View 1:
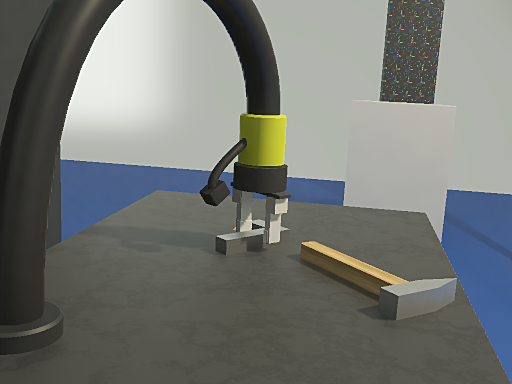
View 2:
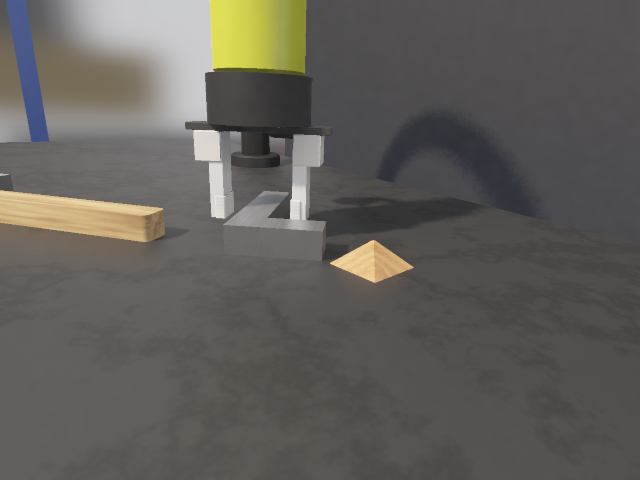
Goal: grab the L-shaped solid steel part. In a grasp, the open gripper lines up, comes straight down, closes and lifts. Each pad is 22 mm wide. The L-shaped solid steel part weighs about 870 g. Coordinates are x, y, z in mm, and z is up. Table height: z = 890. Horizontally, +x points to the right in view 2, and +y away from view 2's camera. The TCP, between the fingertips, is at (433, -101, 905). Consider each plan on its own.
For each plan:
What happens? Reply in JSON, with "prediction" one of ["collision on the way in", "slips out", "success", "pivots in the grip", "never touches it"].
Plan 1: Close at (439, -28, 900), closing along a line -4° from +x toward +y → {"prediction": "pivots in the grip"}
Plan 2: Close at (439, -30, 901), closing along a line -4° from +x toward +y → {"prediction": "pivots in the grip"}
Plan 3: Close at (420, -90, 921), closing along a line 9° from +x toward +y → {"prediction": "never touches it"}
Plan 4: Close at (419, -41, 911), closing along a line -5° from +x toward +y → {"prediction": "collision on the way in"}
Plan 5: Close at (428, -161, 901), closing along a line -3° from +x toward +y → {"prediction": "collision on the way in"}
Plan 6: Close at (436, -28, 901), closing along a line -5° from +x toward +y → {"prediction": "pivots in the grip"}
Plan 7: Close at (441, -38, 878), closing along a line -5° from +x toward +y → {"prediction": "collision on the way in"}
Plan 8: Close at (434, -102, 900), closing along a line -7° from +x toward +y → {"prediction": "success"}
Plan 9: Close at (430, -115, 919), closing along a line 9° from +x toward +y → {"prediction": "never touches it"}
